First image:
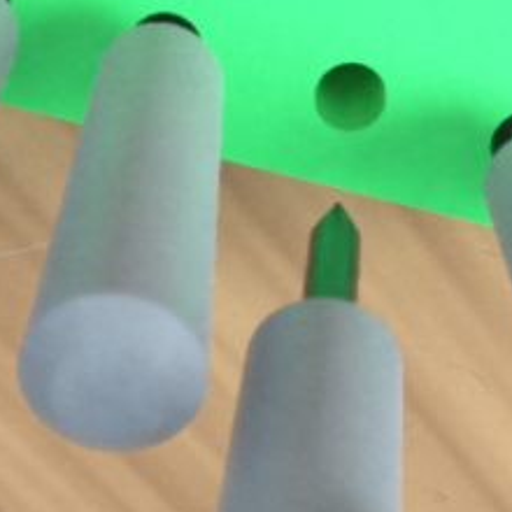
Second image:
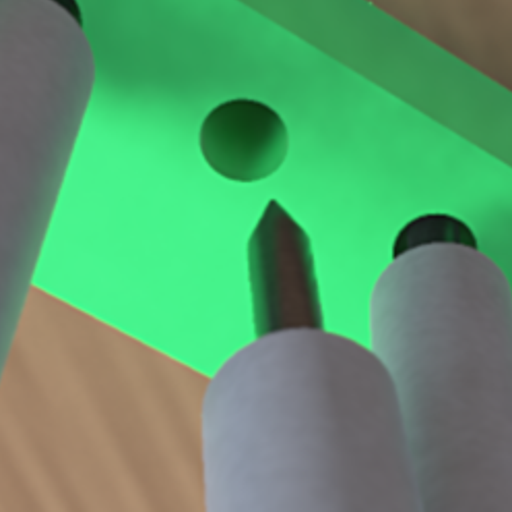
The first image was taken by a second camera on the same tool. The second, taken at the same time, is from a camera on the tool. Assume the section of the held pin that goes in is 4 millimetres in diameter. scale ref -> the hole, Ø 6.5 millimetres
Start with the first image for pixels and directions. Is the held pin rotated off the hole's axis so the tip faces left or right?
Right

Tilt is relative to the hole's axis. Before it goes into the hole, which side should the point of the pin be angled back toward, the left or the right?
It should be angled back toward the left.

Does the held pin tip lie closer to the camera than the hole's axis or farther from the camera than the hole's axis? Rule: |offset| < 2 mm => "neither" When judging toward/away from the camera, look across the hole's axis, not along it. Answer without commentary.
Farther

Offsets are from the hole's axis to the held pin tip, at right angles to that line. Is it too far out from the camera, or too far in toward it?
Too far out from the camera, 2.8 mm.

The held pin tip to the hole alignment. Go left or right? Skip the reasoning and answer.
Right

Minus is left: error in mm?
-2.3 mm

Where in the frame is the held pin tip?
(338, 205)

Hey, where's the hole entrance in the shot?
(350, 97)

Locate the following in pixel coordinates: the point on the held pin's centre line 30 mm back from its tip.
(317, 422)

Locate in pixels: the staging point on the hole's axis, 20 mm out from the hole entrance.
(366, 196)

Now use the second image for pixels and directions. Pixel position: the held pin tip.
(272, 202)

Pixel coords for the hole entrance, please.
(244, 141)

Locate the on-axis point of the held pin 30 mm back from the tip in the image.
(310, 487)

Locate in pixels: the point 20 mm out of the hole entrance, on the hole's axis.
(229, 272)

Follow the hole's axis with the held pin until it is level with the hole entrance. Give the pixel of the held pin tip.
(279, 109)

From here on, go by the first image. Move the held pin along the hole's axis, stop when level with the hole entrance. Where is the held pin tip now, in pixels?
(329, 130)

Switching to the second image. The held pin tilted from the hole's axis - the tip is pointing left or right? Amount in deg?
Left, 5.4°

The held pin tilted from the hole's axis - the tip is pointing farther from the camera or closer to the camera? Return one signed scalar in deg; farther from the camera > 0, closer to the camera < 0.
-1.0
